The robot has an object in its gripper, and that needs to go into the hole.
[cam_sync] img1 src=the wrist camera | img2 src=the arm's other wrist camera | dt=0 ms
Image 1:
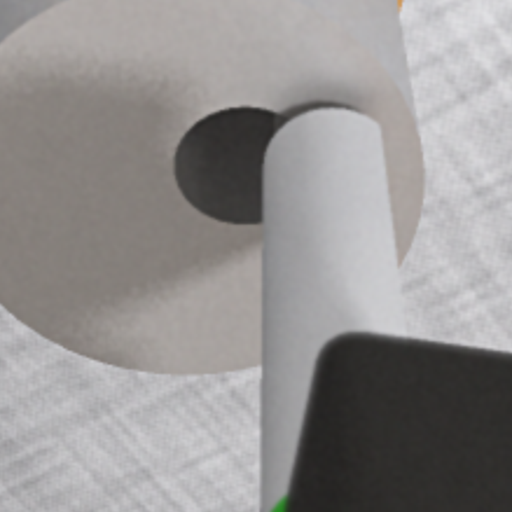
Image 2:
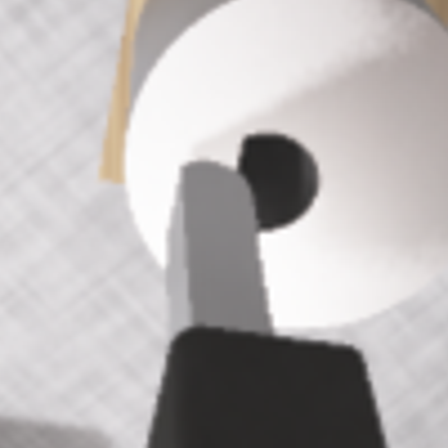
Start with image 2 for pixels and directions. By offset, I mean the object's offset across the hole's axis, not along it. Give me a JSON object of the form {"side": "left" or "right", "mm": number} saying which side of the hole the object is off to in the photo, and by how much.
{"side": "left", "mm": 6.9}

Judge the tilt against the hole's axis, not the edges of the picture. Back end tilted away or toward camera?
away
